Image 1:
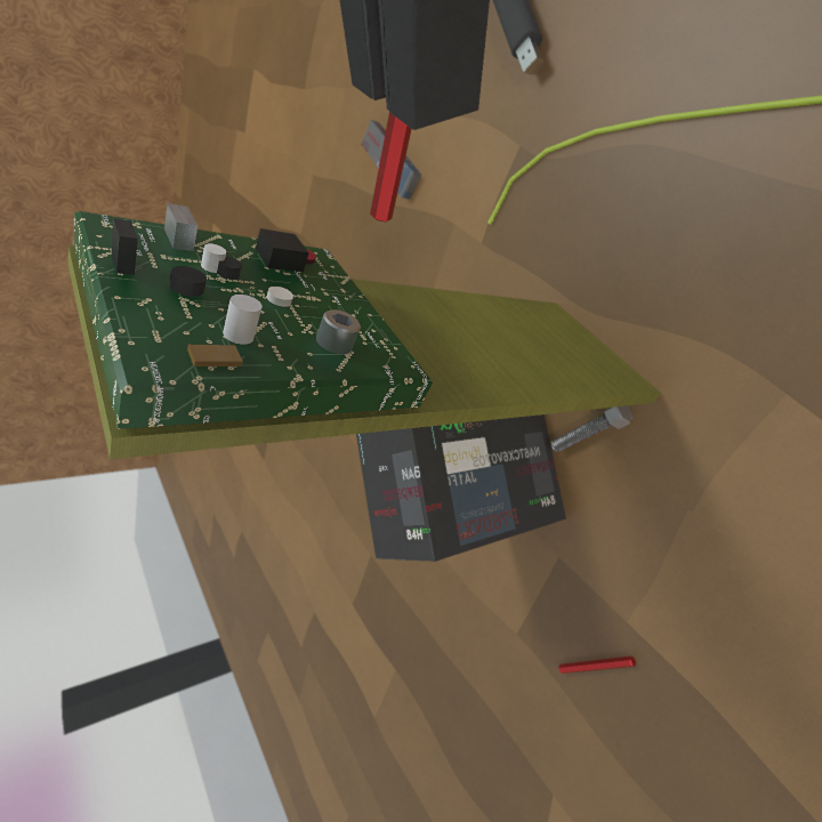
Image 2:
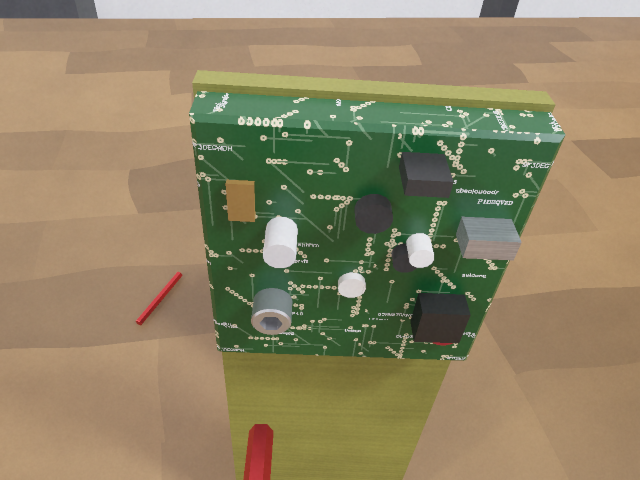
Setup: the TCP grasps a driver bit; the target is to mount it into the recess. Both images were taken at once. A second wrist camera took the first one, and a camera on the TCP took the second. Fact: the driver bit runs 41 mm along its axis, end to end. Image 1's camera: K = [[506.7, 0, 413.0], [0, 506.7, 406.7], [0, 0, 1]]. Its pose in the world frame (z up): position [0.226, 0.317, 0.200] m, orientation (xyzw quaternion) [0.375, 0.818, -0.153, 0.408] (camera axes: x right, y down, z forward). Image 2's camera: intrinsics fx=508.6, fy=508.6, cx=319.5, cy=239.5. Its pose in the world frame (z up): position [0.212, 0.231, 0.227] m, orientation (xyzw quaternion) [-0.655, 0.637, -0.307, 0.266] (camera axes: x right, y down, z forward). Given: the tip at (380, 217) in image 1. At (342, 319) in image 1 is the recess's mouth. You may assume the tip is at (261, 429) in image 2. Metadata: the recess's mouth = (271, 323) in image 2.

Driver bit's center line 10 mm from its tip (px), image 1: (391, 163)
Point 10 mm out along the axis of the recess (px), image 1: (357, 279)
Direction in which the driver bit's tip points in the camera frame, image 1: [-0.24, 0.72, 0.65]
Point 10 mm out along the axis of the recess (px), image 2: (267, 364)
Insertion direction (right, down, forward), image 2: [0.00, -0.67, 0.74]
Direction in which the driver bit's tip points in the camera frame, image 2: [-0.02, -0.53, 0.85]
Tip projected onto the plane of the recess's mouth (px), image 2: (270, 323)
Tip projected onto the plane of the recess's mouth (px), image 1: (342, 319)
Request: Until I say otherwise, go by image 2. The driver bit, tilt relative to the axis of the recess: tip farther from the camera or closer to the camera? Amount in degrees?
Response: 10° farther
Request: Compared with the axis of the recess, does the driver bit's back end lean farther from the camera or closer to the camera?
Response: Closer
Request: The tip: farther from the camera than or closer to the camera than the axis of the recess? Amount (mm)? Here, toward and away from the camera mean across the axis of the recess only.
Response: 0 mm
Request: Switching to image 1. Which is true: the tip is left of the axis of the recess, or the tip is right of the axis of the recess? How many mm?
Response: 0 mm
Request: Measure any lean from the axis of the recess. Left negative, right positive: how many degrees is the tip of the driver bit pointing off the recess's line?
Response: 8°
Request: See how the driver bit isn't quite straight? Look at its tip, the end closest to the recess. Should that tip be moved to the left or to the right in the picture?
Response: Left
